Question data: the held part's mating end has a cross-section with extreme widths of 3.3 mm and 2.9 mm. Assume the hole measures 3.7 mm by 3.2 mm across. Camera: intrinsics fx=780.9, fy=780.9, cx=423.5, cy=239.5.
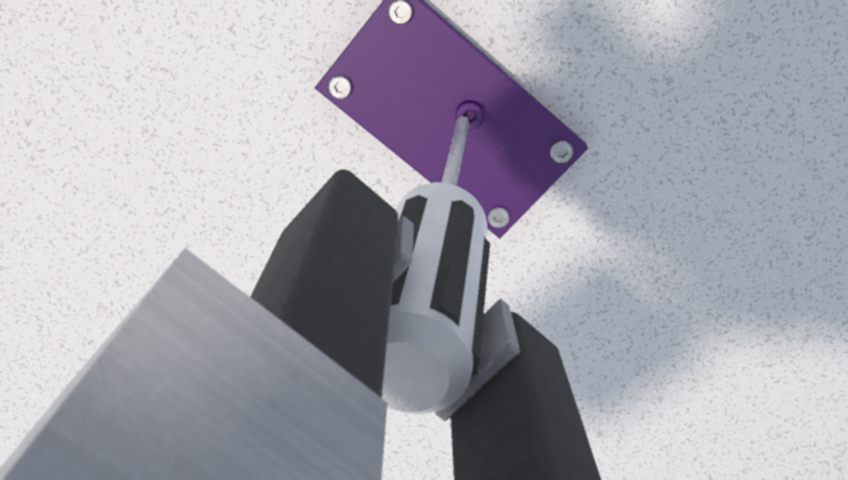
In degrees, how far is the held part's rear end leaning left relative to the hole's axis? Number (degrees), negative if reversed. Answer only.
4
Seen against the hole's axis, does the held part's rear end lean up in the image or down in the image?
down
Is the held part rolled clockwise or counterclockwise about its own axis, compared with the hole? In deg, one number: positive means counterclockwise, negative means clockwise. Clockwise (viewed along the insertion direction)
-2
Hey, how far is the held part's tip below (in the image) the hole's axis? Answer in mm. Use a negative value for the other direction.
-1.3
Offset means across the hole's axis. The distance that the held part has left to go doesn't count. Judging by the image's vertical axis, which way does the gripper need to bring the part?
Down
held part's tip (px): x=463, y=121
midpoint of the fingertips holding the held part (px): x=423, y=295
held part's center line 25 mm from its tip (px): x=455, y=157
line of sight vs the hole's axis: 14 degrees
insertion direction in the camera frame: [0.04, -0.40, 0.92]
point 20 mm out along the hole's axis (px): x=470, y=137
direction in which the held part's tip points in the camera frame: [0.12, -0.47, 0.88]
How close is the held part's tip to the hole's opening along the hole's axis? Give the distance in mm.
Can't tell exactly when looking along the axis: probably 0 to 19 mm. A side view would help.
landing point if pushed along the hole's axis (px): x=463, y=112
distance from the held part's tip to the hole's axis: 2.2 mm
